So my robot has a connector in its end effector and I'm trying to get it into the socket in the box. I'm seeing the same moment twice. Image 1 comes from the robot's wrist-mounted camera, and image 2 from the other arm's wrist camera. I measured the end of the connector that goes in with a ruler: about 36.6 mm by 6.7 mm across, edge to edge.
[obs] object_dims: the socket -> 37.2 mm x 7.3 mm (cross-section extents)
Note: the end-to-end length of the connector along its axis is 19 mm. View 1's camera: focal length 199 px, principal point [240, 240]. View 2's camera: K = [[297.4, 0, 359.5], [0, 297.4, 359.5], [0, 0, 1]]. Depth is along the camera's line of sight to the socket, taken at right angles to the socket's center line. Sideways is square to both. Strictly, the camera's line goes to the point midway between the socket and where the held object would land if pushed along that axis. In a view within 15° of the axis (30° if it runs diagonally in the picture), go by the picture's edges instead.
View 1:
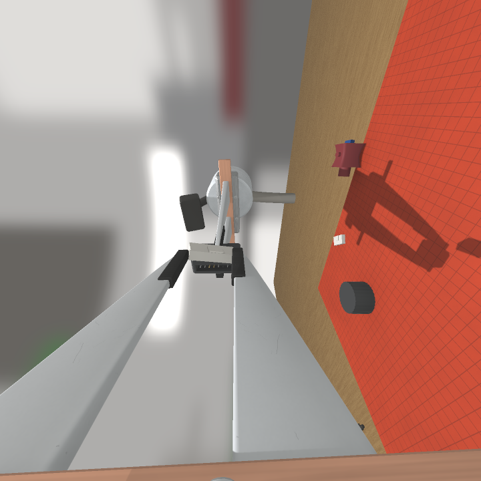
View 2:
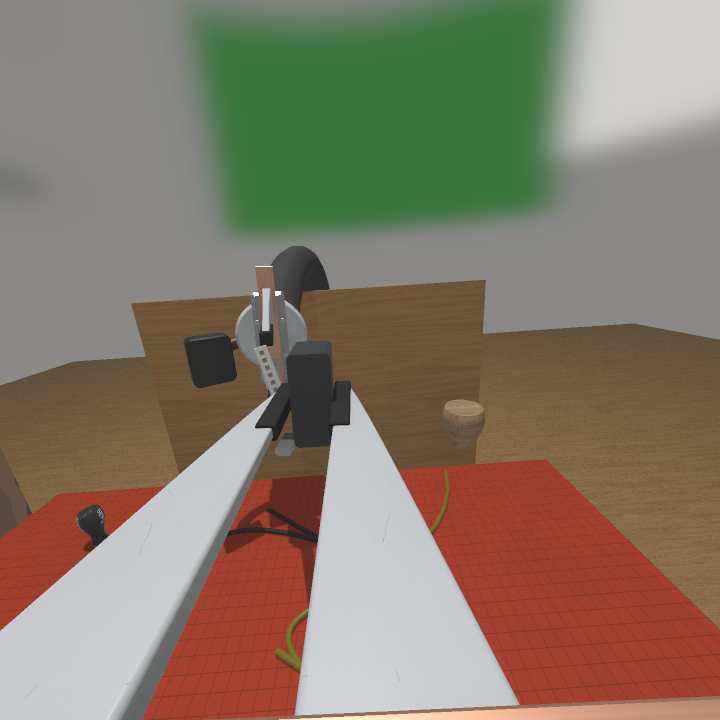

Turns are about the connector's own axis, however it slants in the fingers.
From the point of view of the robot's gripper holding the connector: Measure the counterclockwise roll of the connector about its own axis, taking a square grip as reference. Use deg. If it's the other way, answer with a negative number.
-14.6
